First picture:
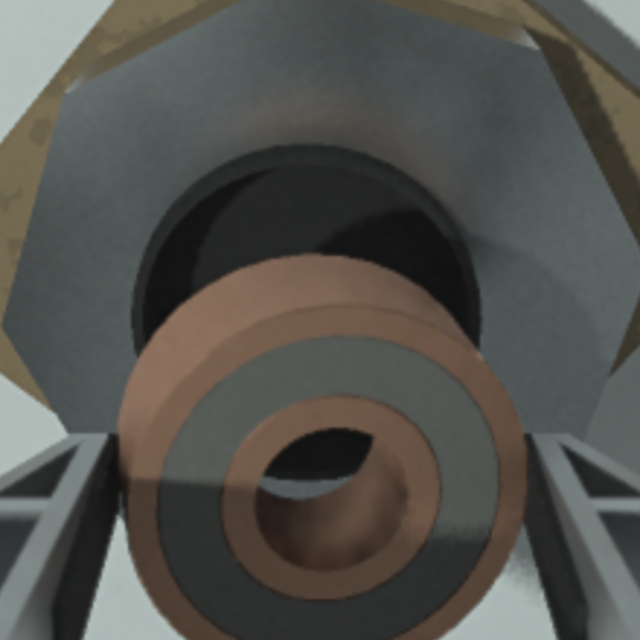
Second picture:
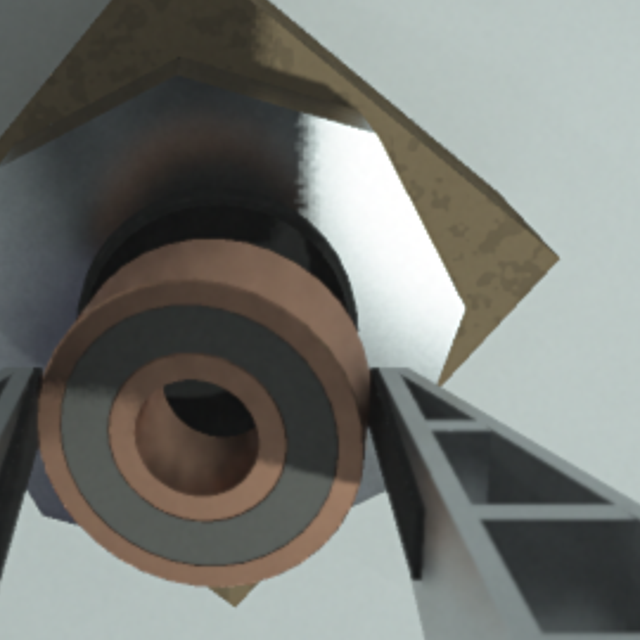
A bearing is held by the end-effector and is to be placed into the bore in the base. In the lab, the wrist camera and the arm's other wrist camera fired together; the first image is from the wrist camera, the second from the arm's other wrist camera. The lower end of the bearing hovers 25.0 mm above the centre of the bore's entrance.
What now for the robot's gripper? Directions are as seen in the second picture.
Swing the bearing's tail end 10° right, pivoting on its leading end. Move the bearing 2.7 mm to the far side. Then guide it straight in.
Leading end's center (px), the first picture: (305, 433)
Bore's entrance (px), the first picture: (306, 323)
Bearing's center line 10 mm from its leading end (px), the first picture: (322, 475)
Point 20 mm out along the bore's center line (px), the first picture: (304, 390)
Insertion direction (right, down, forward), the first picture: [0.00, -0.25, 0.97]
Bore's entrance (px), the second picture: (217, 332)
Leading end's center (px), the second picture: (218, 384)
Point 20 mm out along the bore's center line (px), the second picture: (218, 387)
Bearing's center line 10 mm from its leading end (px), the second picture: (204, 418)
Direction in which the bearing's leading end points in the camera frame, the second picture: [0.18, -0.22, 0.96]
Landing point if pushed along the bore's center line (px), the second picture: (216, 315)
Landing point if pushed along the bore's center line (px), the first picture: (307, 343)
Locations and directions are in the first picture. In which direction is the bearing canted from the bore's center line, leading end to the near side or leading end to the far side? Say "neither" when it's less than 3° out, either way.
neither
